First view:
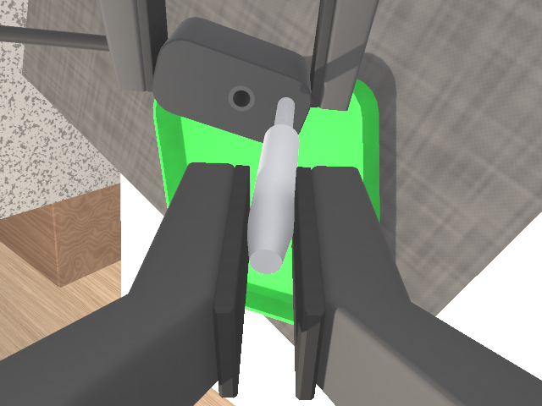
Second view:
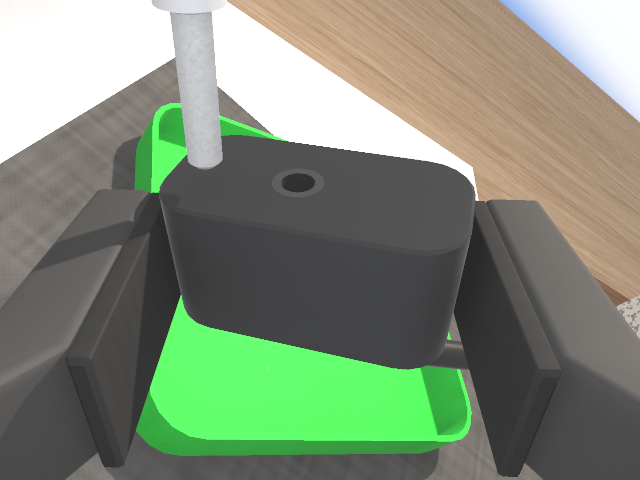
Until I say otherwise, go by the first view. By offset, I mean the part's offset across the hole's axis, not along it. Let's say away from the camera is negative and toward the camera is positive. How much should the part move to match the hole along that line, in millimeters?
-1 mm
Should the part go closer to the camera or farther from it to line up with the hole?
Farther
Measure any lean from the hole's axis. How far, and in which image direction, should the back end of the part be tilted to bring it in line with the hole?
2.5° to the right
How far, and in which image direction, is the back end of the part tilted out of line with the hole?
2.5° to the left
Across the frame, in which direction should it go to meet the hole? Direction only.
left
